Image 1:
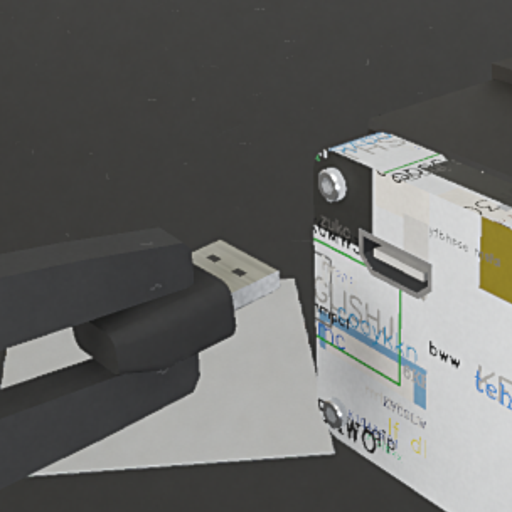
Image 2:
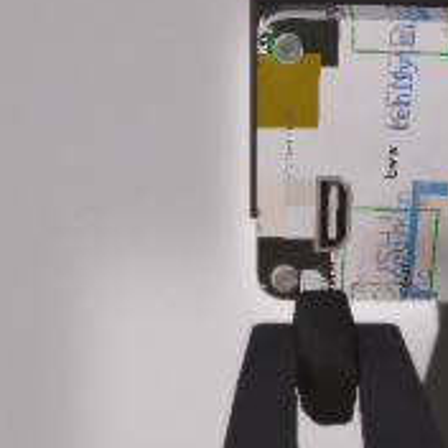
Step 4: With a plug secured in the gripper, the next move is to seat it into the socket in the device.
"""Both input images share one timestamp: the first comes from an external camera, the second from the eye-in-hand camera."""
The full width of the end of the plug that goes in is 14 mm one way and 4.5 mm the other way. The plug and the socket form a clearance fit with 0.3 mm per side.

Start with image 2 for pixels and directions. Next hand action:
Swing the plug's rear end 5° to the left, pivoting on its tip. Move the plug 5.1 mm to the right and 6.3 mm toward the viewer. Then push it straight in.
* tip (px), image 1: [251, 267]
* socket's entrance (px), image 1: [394, 266]
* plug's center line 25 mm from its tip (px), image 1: [108, 335]
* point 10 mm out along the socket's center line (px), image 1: [343, 286]
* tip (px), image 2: [313, 303]
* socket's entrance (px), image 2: [333, 214]
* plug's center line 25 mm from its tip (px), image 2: [332, 386]
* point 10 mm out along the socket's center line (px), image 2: [335, 238]
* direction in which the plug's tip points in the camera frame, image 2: [-0.09, -0.49, 0.86]
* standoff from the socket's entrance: 21.9 mm
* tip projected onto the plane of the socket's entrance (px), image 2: [309, 245]
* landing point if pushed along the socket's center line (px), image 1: [365, 225]
